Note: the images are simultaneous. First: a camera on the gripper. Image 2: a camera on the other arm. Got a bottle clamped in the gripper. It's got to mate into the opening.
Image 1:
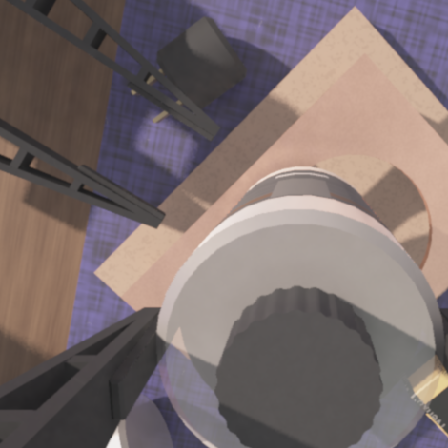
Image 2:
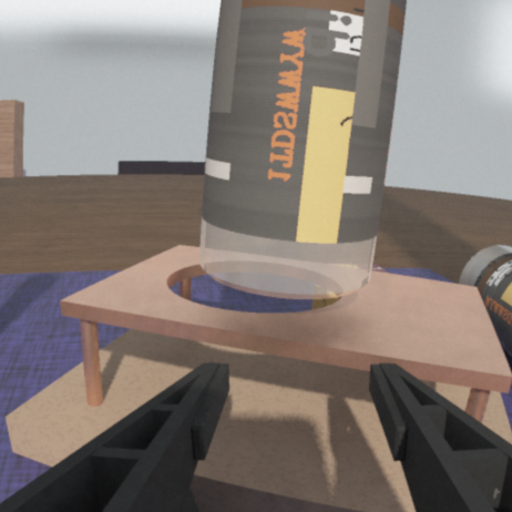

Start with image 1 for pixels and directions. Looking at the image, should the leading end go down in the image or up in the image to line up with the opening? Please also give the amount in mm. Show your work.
Leading end at [302, 239], opening at [352, 235]
Gap along the axis ≈ 8.2 mm
Pushed straight in, it lands at [302, 234]
Its miss has a component of 1.5 px up in the image
Scale that way ≈ 2.85 px/mm
Offset = 1.5 / 2.85 = 0.5 mm
Answer: down, 0.5 mm
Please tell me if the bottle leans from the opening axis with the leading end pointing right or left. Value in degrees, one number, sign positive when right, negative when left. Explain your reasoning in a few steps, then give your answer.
Leading end at [302, 239]
50 mm back along its center line: [301, 279]
If it were straight, that would be at [308, 278]
The difference has a component of 6.9 px left
At about 4.09 px/mm, that's 6.9 / 4.09 = 1.7 mm
Its tail end leans asin(1.7 / 50) = 2° that way, so its leading end points right
Answer: 2
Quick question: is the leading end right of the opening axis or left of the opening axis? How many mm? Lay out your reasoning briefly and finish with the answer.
Leading end at [302, 239], opening at [352, 235]
Gap along the axis ≈ 8.2 mm
Pushed straight in, it lands at [302, 234]
Its miss has a component of 50.1 px left
Scale that way ≈ 2.9 px/mm
Offset = 50.1 / 2.9 = 17.3 mm
Answer: left, 17.3 mm
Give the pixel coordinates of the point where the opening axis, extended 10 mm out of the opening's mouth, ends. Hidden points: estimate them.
[355, 241]
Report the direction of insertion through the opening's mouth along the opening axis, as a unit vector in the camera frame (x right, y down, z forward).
[-0.01, -0.23, 0.97]
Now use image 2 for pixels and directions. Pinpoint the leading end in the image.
[284, 272]
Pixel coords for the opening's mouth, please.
[255, 282]
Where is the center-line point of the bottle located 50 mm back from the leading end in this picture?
[303, 92]
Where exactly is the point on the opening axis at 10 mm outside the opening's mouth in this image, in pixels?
[257, 251]
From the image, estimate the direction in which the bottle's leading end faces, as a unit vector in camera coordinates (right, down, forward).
[-0.10, 0.92, 0.37]
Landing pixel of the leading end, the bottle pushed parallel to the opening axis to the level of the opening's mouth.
[282, 299]
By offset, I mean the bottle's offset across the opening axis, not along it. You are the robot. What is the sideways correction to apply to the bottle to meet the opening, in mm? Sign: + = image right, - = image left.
-8.5 mm
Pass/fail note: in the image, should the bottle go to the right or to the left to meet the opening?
To the left
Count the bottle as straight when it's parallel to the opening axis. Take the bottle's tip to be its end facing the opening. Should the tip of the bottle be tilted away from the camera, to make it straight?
No
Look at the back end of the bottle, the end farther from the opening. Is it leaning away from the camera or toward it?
Toward it
